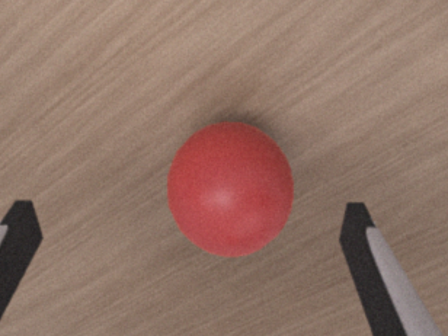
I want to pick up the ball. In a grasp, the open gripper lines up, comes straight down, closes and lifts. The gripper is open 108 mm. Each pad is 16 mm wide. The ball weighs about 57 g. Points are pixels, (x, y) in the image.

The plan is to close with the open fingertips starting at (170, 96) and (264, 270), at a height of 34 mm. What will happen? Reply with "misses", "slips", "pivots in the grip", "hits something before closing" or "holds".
holds
